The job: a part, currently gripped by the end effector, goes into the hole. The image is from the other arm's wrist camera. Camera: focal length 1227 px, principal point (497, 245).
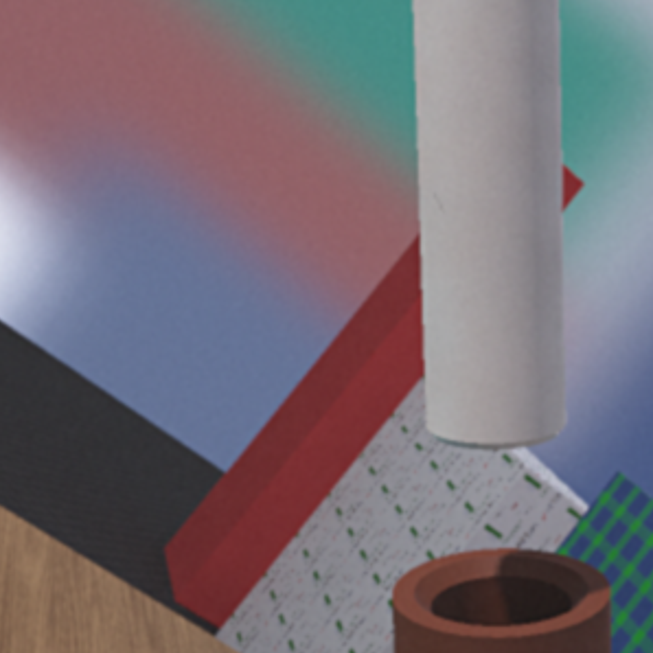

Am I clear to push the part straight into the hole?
Yes. It's lined up and straight, so guide it straight in.
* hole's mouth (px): (501, 588)
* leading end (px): (496, 431)
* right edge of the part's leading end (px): (559, 430)
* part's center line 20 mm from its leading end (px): (492, 267)
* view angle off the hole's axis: 67°
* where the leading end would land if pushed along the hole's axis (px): (500, 588)
